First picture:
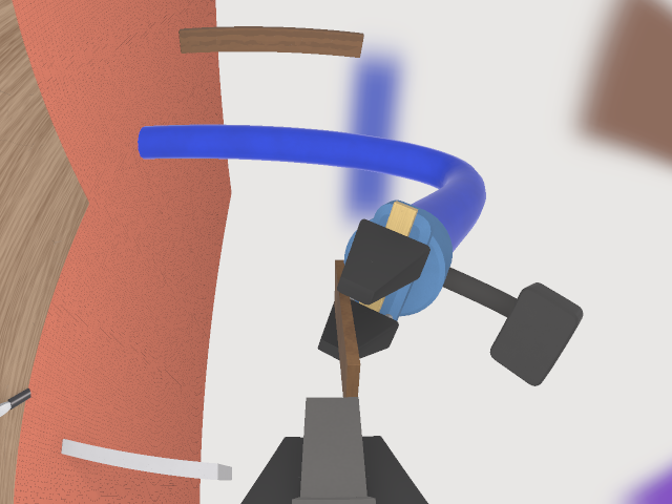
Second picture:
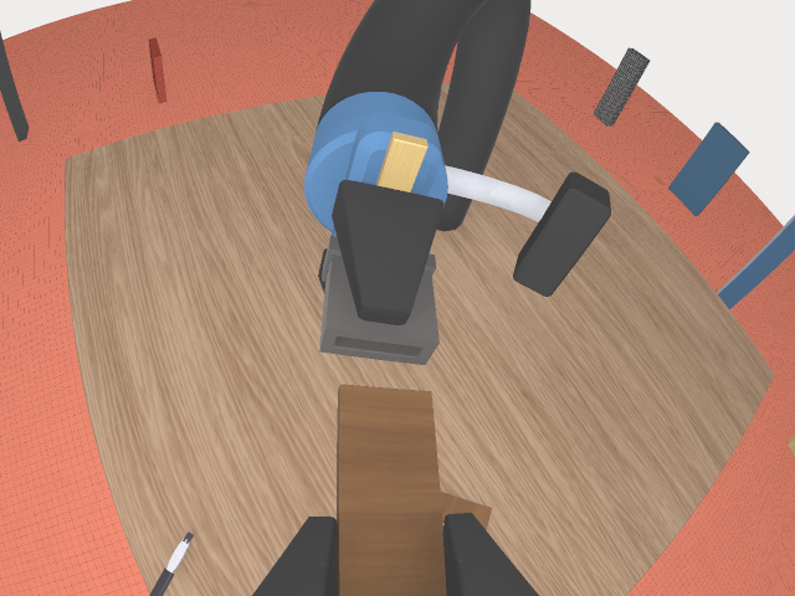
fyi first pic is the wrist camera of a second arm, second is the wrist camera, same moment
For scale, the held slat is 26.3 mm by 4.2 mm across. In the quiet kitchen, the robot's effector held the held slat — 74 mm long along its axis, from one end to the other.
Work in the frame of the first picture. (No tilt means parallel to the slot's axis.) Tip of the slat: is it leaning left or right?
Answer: Right.

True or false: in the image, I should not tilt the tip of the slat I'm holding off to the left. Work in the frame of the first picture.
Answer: False

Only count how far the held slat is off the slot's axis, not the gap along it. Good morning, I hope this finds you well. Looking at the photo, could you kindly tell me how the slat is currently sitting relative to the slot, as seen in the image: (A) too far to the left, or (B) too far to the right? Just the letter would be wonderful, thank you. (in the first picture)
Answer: B
